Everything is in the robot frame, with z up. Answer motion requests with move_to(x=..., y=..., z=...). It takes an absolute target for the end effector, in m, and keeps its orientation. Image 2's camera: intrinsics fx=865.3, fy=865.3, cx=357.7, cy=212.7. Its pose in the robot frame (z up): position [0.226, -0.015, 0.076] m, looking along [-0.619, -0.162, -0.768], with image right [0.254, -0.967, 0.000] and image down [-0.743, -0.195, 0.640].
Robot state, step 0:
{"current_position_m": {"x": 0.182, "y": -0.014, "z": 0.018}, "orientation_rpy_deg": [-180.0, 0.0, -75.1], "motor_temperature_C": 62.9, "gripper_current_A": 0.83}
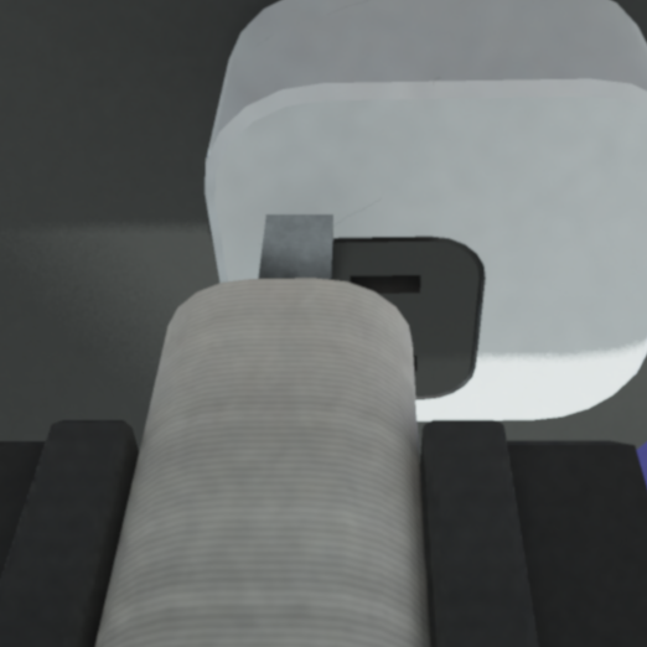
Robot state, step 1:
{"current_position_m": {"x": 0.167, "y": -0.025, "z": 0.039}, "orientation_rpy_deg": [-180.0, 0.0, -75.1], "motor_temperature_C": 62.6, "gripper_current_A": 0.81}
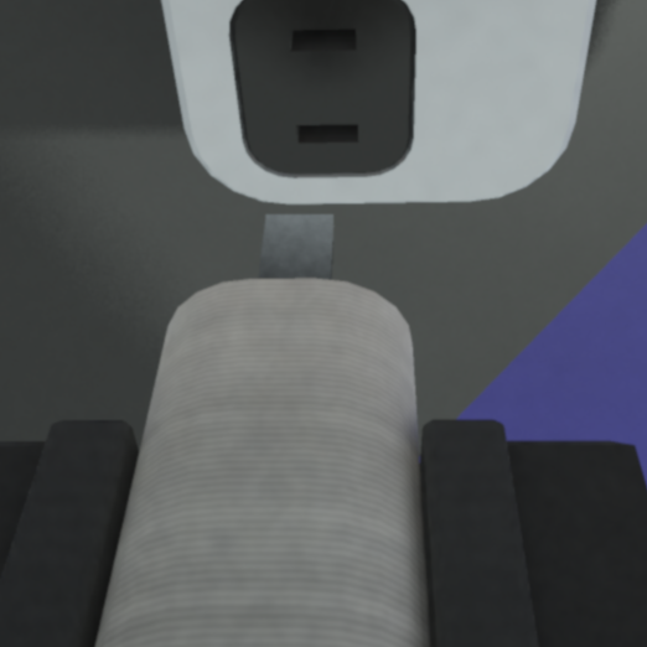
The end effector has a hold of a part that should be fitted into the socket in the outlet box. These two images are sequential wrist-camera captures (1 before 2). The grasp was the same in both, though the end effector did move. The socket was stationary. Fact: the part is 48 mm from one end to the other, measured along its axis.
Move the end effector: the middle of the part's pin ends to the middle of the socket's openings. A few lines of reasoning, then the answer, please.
Now at {"x": 0.167, "y": -0.025, "z": 0.039}
Move by {"x": 0.006, "y": 0.000, "z": -0.025}
x: 0.167 + 0.006 = 0.173
y: -0.025 + 0.000 = -0.025
z: 0.039 - 0.025 = 0.014
Final answer: move_to(x=0.173, y=-0.025, z=0.014)
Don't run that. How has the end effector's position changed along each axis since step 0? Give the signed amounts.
{"x": -0.015, "y": -0.011, "z": 0.021}
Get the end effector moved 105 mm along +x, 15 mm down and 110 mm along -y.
move_to(x=0.272, y=-0.135, z=0.024)
